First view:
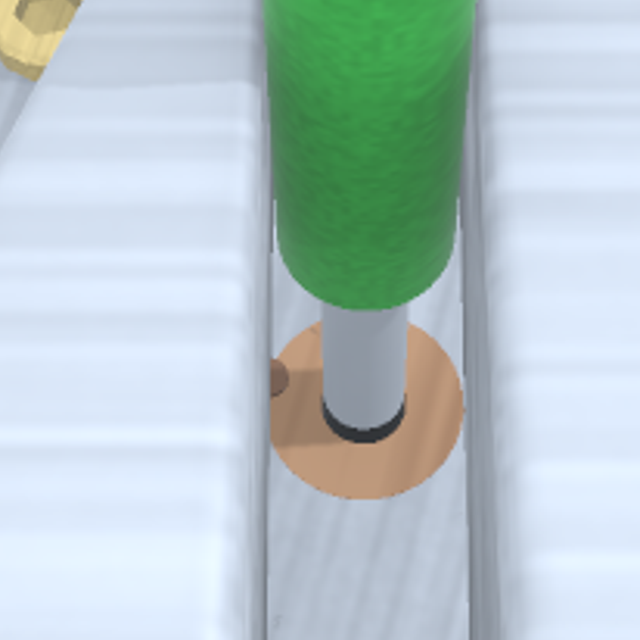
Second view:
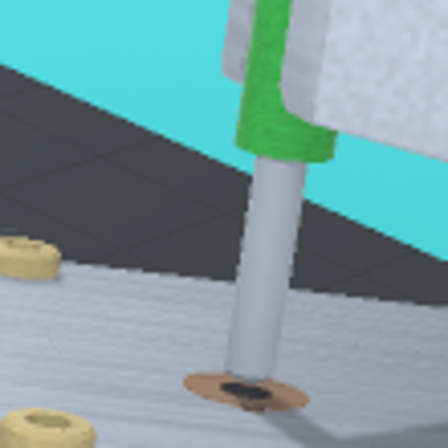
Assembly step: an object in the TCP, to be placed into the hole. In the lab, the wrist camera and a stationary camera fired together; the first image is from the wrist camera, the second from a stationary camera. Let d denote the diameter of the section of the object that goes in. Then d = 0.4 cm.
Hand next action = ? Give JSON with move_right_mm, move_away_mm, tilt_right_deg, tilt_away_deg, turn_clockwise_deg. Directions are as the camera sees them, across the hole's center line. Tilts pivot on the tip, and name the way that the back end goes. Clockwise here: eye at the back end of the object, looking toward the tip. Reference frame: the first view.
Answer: {"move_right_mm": 0.0, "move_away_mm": 0.0, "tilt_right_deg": 0, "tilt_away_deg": 0, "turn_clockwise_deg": 0}
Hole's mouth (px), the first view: (363, 404)
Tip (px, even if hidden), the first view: (363, 395)
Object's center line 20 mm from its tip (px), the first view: (366, 207)
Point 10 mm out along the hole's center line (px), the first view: (364, 319)
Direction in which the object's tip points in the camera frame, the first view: [0.00, 0.52, 0.85]
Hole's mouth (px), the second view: (245, 391)
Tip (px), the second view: (247, 377)
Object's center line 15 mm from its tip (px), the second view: (277, 189)
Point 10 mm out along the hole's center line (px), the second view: (265, 266)
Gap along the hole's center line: 1.1 mm
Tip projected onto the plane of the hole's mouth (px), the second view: (245, 391)
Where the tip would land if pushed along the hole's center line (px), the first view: (363, 404)
